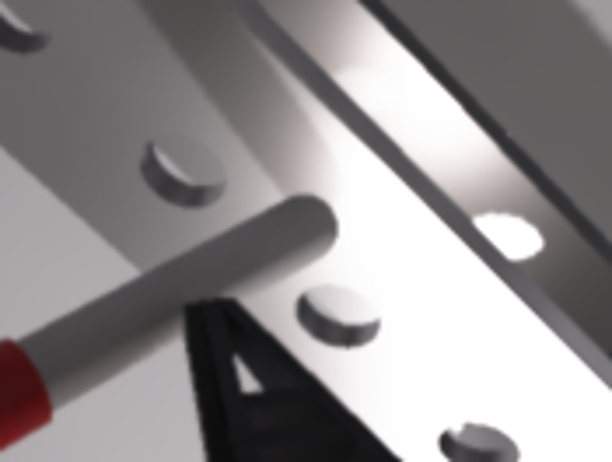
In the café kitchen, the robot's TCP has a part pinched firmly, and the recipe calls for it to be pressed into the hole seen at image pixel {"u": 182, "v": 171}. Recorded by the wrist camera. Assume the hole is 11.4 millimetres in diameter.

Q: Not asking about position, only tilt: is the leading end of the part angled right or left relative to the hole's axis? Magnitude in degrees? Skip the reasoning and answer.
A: right, 31°

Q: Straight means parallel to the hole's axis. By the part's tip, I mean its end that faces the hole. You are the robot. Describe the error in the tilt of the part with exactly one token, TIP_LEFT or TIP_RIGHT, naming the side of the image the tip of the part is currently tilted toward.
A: TIP_RIGHT

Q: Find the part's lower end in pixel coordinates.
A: (328, 215)

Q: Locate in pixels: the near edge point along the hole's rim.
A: (195, 138)

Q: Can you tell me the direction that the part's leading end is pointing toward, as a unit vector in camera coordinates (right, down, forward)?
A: [0.78, -0.40, 0.47]

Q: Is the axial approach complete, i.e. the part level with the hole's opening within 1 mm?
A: yes

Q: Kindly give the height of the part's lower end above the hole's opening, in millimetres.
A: 1 mm

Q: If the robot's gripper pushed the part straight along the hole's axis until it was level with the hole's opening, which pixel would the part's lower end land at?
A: (330, 210)

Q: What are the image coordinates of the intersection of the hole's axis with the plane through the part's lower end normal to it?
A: (180, 175)
